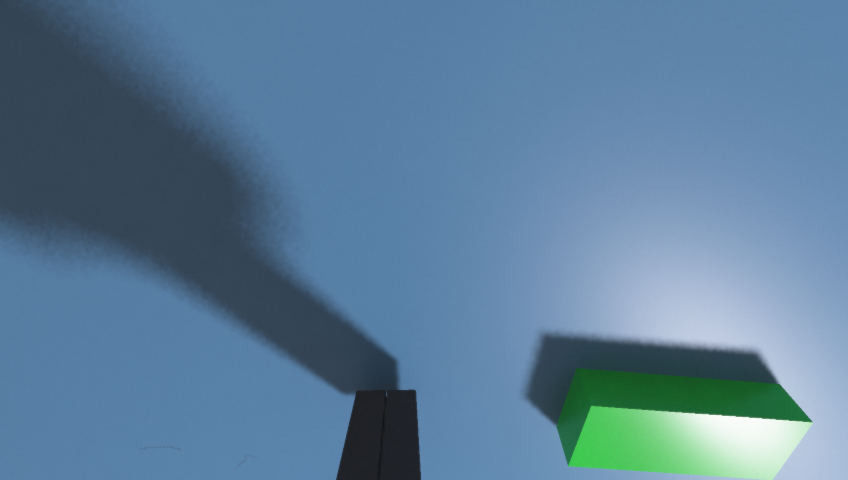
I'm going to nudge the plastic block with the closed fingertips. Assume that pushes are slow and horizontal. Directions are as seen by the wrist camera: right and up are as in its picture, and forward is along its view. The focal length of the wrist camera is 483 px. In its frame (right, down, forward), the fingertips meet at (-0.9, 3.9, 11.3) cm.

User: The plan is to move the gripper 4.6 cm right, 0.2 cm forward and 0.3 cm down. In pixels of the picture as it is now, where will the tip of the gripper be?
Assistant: (582, 417)

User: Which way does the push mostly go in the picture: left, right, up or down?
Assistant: right

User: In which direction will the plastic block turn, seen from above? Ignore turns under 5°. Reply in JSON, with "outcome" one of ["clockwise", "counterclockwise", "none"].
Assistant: {"outcome": "none"}
